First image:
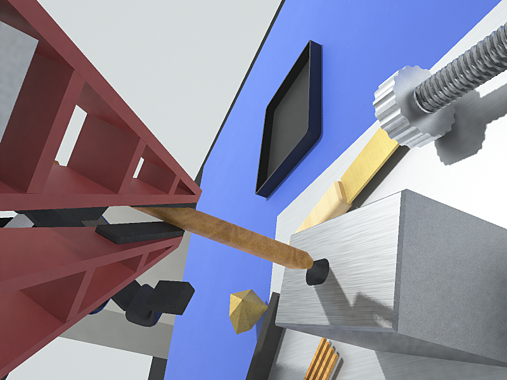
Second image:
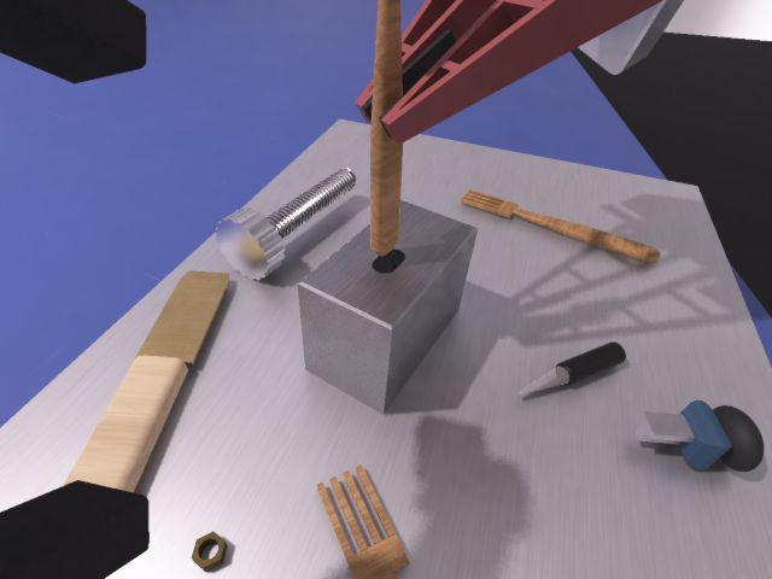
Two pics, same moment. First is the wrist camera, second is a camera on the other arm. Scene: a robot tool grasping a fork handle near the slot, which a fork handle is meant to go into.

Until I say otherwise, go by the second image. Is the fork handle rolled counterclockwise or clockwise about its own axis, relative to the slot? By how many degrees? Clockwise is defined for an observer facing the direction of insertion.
clockwise, 5°
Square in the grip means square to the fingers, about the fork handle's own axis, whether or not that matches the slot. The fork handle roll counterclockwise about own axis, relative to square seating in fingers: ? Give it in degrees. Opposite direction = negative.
23
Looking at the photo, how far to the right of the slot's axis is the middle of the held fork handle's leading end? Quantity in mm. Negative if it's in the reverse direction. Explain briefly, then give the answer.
Leading end at x=384, y=250, slot at x=388, y=260
Gap along the axis ≈ 4.5 mm
Pushed straight in, it lands at x=384, y=259
Its miss has a component of 4.8 px left
Scale that way ≈ 2.39 px/mm
Offset = 4.8 / 2.39 = 2.0 mm
Answer: -2.0
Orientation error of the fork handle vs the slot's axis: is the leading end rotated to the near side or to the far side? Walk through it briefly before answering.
Leading end at x=384, y=250
50 mm back along its center line: x=387, y=130
If it were straight, that would be at x=393, y=132
The difference has a component of 1.6 px to the far side
At about 1.2 px/mm, that's 1.6 / 1.2 = 1.3 mm
Its back end leans asin(1.3 / 50) = 1° that way, so its leading end points to the near side
Answer: near side
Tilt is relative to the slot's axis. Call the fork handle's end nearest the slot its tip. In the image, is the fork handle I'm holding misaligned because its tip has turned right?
Yes
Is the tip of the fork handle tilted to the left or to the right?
The tip is tilted to the right.
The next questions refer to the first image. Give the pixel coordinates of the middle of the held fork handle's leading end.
x=307, y=263
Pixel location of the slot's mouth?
x=317, y=272
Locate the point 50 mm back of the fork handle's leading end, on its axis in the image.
x=189, y=219
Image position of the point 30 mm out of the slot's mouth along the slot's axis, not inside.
x=248, y=251
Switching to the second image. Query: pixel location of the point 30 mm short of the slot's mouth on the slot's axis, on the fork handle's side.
x=394, y=197
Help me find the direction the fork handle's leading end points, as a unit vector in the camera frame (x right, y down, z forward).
[-0.01, 0.76, 0.65]
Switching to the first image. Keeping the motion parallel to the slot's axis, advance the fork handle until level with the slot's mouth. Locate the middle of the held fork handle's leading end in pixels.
x=317, y=266
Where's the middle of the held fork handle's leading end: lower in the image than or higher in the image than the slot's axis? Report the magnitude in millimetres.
higher, 2.1 mm
